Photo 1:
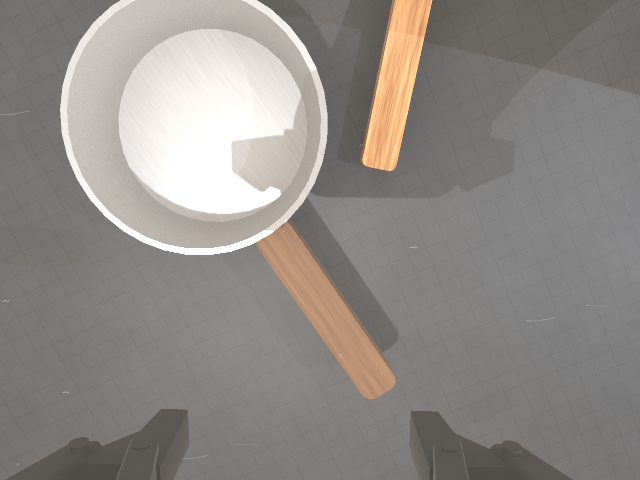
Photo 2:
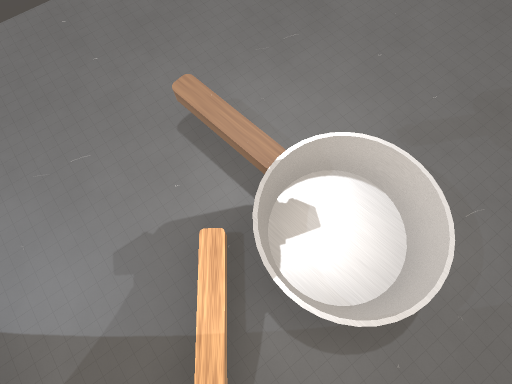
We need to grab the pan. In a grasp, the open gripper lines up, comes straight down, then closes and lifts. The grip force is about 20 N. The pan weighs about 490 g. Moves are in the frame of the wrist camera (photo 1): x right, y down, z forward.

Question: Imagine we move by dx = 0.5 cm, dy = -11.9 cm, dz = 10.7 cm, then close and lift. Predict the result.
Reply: The fingers miss it, and close on air.
